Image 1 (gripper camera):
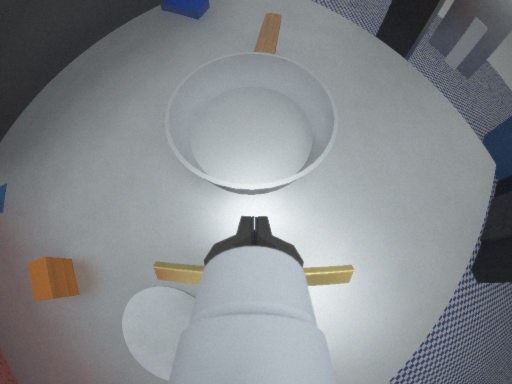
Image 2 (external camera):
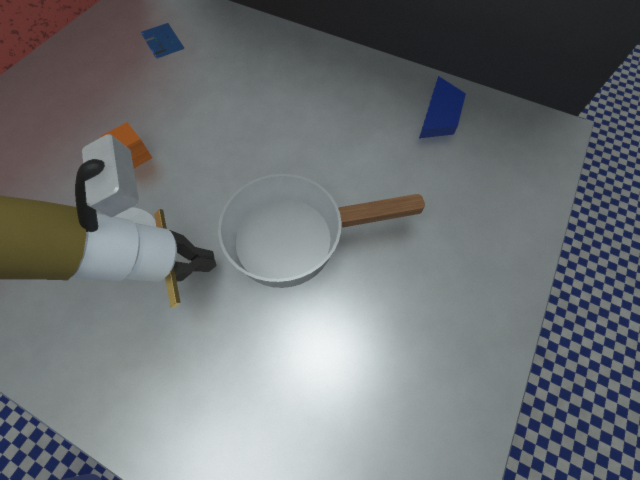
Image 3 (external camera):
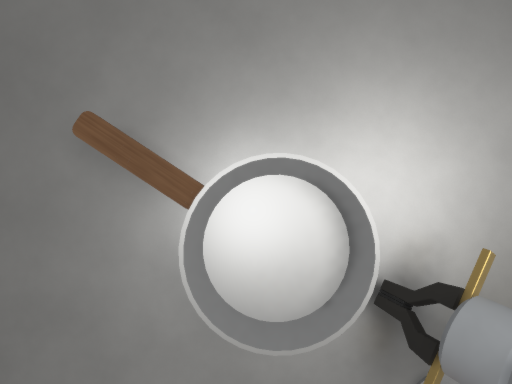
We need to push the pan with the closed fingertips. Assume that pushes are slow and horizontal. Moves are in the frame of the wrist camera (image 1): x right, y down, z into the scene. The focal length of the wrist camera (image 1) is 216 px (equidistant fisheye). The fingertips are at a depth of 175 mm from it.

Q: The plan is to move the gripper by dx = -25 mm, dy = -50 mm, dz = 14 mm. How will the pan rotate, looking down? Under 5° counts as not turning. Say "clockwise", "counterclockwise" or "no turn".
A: clockwise

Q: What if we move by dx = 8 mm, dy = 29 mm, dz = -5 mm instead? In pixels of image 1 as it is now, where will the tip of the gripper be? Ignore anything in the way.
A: (263, 261)

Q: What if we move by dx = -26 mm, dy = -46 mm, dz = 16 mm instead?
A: (224, 170)

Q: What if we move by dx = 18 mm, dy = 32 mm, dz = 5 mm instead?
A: (275, 260)
